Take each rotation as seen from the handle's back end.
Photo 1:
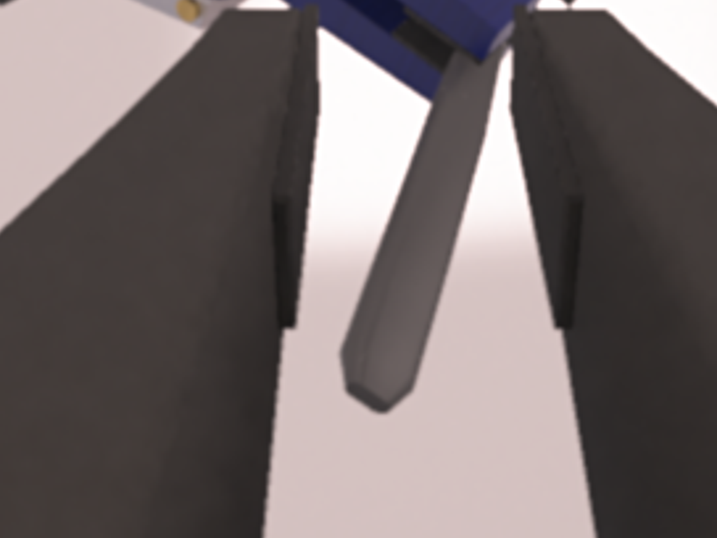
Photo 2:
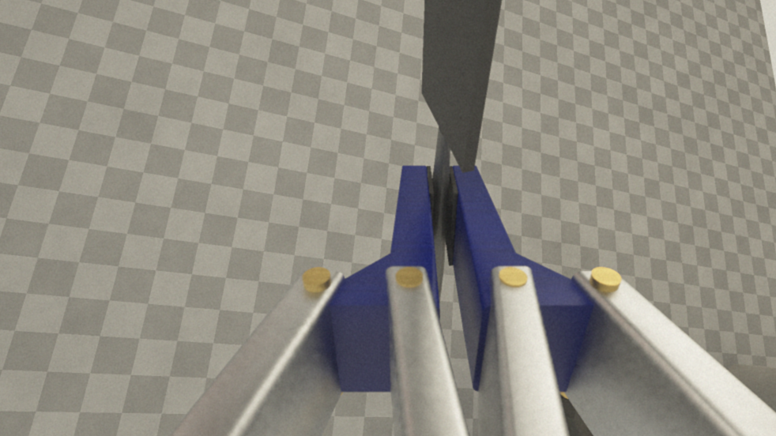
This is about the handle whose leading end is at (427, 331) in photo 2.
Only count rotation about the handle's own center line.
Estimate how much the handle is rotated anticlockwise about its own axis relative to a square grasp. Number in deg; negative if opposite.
15

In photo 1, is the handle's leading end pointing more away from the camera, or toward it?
toward

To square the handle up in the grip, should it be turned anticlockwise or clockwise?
clockwise
